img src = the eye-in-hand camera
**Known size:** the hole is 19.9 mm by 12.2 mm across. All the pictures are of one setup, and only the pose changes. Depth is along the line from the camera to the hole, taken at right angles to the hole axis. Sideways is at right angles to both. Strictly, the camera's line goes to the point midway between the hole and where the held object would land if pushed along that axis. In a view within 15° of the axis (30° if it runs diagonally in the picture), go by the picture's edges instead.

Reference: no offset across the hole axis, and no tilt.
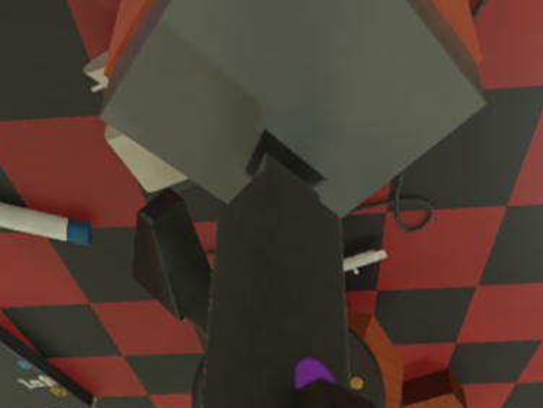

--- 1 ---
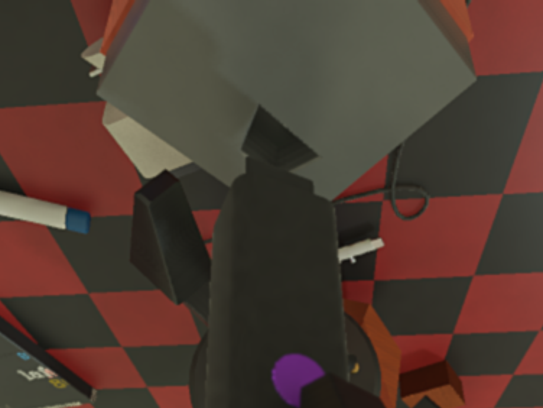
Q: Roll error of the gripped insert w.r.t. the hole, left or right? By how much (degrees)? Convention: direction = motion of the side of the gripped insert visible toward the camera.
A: Left, 18 degrees
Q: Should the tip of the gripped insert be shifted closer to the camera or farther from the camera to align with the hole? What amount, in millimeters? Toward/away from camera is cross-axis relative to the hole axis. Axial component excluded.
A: Closer, 0.6 mm
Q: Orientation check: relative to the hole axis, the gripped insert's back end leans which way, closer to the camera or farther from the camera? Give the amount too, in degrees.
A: 0 degrees
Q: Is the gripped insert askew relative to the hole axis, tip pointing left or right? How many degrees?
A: Left, 2 degrees
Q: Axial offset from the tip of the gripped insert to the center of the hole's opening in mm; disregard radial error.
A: 11.4 mm

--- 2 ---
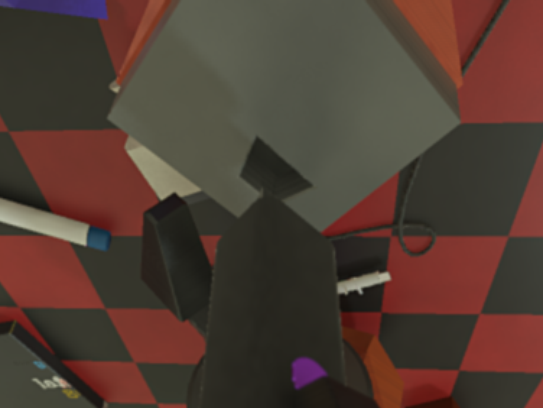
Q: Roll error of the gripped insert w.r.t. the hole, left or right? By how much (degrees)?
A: 0 degrees
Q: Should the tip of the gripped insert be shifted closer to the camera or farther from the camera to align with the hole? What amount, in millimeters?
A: Closer, 2.5 mm
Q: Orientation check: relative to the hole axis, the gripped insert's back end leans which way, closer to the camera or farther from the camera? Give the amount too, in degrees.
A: Closer, 6 degrees
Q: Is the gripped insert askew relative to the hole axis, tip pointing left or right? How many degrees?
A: Left, 4 degrees
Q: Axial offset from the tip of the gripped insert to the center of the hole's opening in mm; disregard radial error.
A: 12.4 mm

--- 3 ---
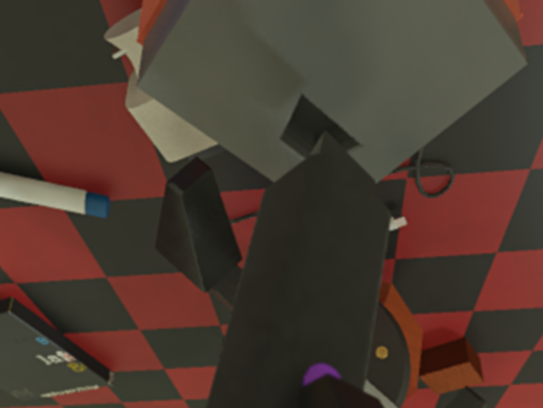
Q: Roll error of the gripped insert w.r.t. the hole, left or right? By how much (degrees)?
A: Right, 1 degree
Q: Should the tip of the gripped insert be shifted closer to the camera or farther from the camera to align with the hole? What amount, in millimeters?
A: Farther, 2.7 mm
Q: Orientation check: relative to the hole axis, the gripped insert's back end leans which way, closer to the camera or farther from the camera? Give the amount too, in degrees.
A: Farther, 1 degree
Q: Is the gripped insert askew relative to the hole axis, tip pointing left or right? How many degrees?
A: Right, 12 degrees
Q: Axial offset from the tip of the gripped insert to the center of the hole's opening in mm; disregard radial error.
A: 12.8 mm

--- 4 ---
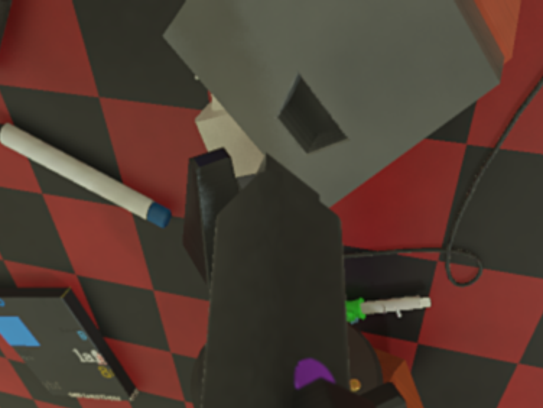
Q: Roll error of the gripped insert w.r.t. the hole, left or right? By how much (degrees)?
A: Left, 1 degree
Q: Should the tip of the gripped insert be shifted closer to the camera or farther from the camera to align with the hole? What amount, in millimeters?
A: Closer, 1.5 mm
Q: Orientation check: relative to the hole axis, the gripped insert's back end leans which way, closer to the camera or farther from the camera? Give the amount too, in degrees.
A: Farther, 1 degree
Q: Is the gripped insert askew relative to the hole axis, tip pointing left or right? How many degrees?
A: Left, 20 degrees
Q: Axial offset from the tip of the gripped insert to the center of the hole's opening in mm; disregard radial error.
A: 27.9 mm

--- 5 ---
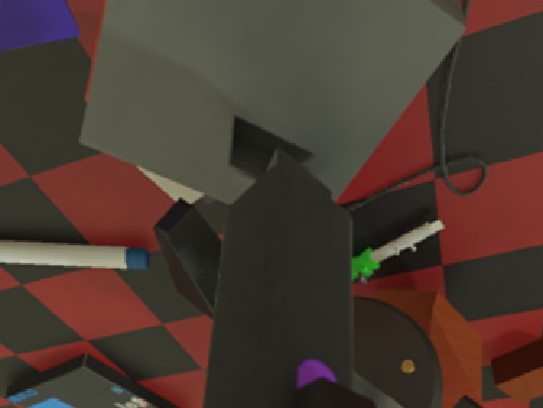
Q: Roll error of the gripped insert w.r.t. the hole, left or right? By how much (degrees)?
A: Right, 14 degrees
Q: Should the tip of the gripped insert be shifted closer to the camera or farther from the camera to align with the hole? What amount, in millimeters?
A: Closer, 3.6 mm
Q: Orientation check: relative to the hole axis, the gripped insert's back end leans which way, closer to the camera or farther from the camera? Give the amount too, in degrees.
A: Farther, 1 degree
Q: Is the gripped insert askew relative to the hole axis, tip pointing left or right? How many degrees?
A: Right, 2 degrees
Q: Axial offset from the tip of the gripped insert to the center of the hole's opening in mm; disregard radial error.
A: 3.2 mm

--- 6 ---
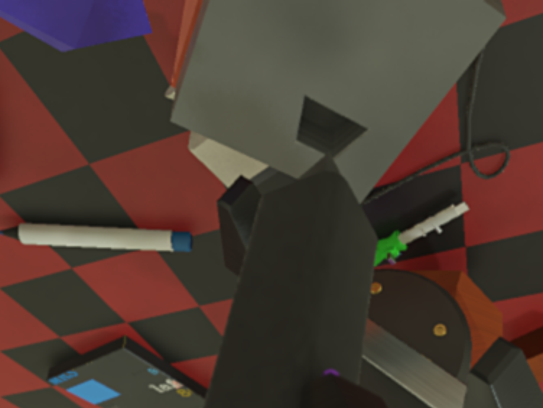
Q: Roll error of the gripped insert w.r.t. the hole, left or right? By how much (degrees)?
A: Right, 32 degrees
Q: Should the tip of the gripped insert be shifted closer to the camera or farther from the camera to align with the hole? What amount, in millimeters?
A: Farther, 6.2 mm
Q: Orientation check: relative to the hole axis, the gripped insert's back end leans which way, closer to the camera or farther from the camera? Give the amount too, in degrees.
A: Closer, 1 degree
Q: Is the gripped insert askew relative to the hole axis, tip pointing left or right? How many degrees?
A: Right, 9 degrees
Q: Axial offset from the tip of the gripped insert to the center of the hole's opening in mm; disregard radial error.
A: 28.4 mm

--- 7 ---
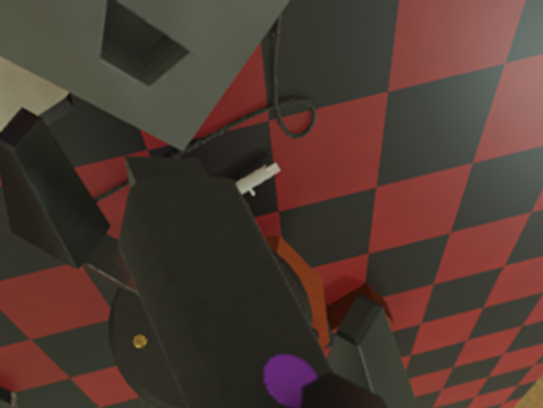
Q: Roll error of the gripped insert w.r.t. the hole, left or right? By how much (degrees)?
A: Left, 18 degrees
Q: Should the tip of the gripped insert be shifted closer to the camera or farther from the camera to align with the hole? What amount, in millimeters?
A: Closer, 10.7 mm
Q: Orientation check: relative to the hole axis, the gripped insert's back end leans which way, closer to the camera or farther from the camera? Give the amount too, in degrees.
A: Farther, 4 degrees
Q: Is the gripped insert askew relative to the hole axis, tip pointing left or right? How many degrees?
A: Left, 10 degrees
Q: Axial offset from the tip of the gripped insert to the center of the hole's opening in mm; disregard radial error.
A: 25.2 mm
